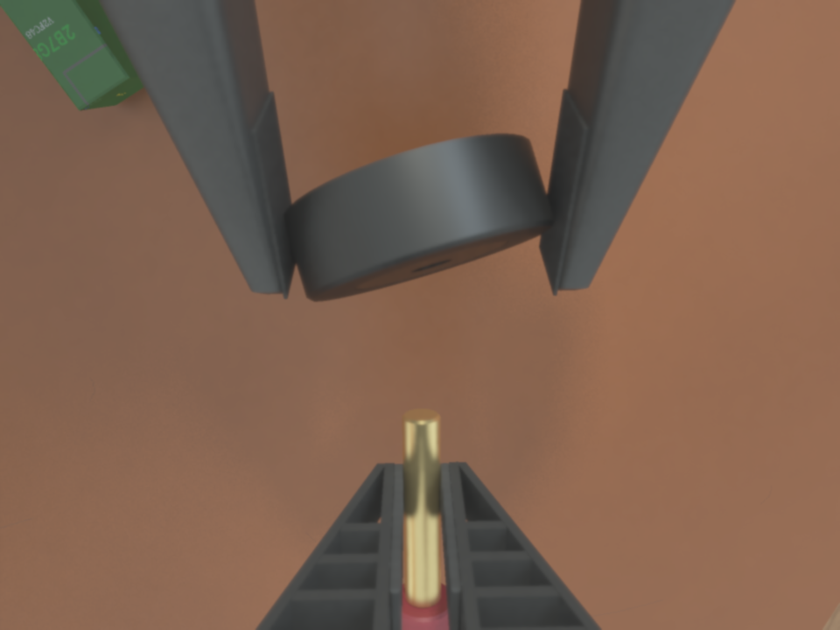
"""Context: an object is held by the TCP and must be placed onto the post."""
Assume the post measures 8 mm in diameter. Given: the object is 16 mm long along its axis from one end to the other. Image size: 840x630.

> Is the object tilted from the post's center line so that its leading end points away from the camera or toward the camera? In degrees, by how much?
toward, 12 deg
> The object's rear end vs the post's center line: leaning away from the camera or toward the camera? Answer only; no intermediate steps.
away
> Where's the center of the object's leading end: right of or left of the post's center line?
right
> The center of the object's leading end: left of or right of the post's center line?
right
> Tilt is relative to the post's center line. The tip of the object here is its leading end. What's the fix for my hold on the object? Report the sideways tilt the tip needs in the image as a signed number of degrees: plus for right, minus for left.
-16°
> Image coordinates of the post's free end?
[421, 414]
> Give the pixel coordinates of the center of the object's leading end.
[431, 265]
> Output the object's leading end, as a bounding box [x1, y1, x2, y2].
[308, 224, 555, 302]
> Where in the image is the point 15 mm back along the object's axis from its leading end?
[409, 193]
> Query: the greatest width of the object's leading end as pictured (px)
259 px
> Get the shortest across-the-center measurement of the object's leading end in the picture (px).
21 px
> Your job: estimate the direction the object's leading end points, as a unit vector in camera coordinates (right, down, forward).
[0.29, 0.96, -0.01]
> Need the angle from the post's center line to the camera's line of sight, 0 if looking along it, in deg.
69 deg
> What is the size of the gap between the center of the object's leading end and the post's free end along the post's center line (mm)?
31.2 mm
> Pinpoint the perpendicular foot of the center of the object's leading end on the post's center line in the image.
[419, 265]
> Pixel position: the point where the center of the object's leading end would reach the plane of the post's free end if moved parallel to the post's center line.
[432, 415]
